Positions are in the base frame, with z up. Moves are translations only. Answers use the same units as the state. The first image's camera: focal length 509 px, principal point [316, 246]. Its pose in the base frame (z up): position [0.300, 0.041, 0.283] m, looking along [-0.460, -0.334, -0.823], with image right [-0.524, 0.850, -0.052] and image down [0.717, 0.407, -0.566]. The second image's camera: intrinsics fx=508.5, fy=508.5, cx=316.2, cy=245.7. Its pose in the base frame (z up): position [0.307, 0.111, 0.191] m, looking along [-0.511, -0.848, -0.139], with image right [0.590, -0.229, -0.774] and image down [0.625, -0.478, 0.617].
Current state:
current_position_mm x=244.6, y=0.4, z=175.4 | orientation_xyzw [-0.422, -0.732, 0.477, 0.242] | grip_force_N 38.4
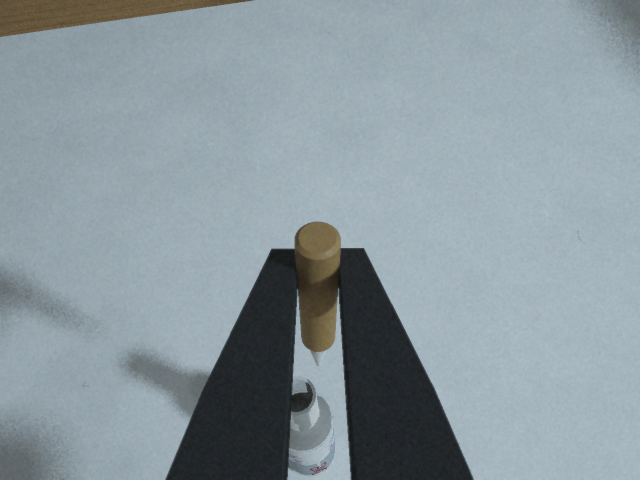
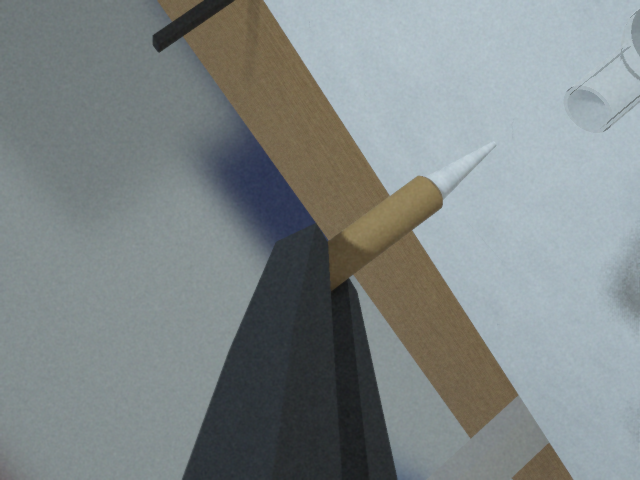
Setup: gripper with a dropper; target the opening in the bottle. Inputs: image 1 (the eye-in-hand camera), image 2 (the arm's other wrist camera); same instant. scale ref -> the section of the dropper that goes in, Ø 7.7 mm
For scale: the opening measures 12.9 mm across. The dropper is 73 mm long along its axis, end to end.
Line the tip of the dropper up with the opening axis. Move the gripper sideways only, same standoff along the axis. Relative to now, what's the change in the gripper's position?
x=5.7, y=-8.3, z=0.0
